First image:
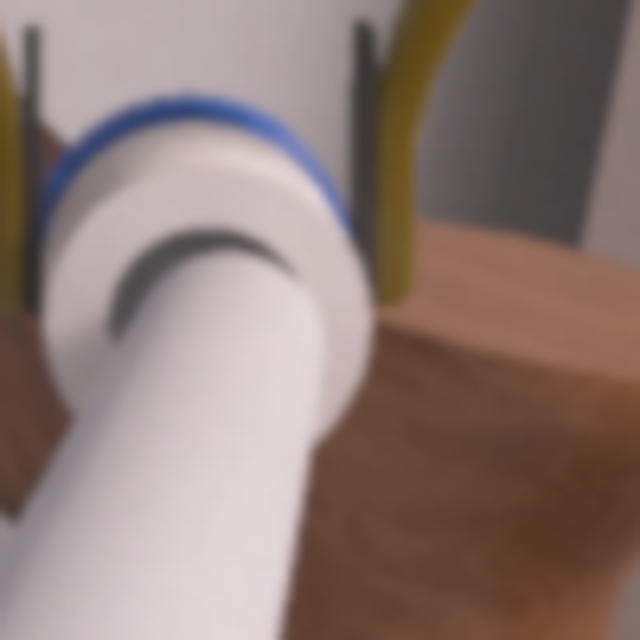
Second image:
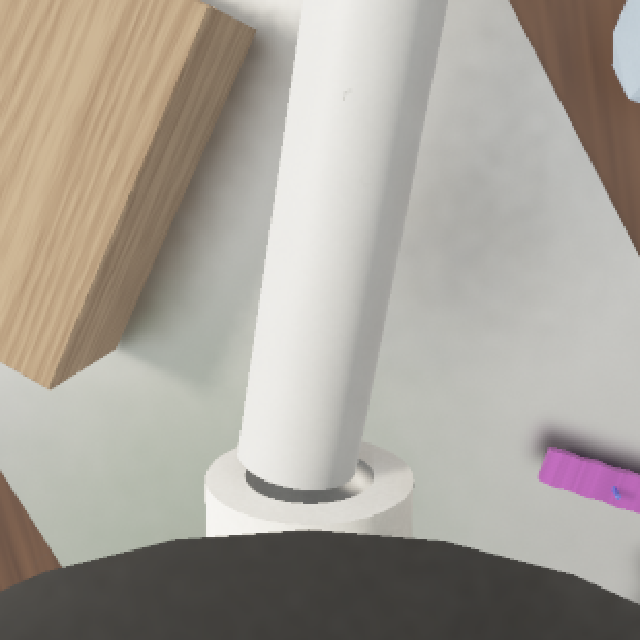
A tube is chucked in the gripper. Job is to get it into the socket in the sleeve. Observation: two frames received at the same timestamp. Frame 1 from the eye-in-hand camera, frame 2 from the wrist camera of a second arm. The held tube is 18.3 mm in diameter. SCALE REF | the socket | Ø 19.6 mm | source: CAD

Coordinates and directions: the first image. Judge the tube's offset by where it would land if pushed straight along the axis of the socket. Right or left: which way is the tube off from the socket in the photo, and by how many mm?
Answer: Right, 1 mm
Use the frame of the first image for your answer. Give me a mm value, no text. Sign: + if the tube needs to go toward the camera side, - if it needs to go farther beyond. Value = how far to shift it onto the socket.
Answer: 2
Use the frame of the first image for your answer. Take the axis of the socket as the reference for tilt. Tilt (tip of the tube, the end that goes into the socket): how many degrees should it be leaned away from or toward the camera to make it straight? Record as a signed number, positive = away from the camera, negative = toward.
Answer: -5.2°
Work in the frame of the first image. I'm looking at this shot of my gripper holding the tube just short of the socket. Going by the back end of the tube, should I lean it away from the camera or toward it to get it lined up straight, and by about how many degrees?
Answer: Away from the camera, 5.2°
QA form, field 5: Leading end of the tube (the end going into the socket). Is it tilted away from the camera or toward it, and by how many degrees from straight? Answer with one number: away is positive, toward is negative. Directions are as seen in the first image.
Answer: 5.2°
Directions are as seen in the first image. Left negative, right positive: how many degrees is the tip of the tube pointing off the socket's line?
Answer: 7.7°
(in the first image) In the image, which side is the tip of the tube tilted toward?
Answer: Right
